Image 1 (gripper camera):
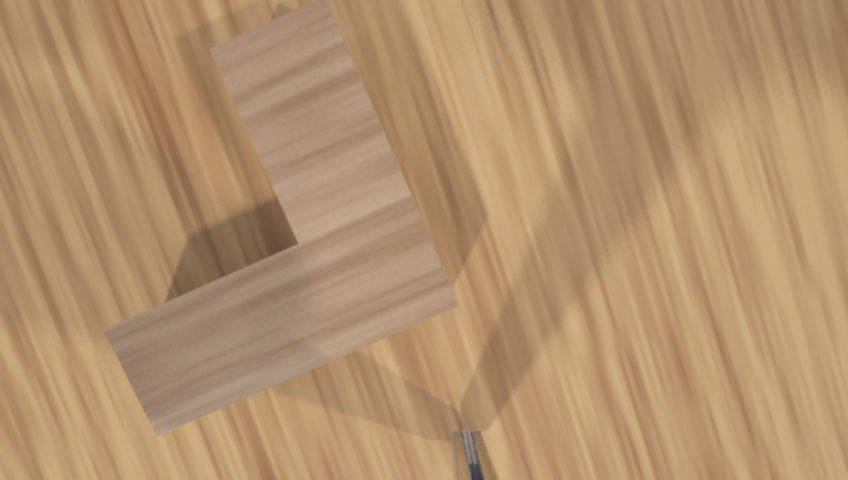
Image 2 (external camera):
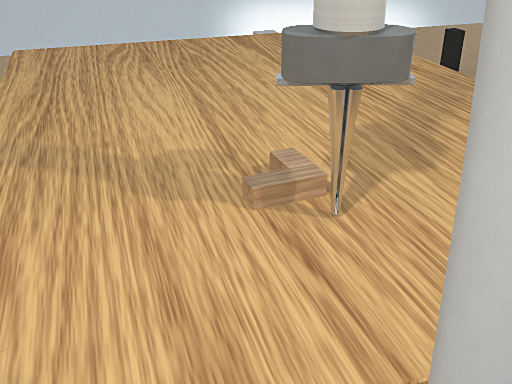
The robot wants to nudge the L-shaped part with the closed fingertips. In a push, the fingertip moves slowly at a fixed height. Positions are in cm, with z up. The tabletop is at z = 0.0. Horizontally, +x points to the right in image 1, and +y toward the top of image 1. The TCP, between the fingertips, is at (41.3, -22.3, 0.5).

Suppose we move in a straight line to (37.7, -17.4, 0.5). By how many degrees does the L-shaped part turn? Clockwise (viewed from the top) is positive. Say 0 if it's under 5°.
0
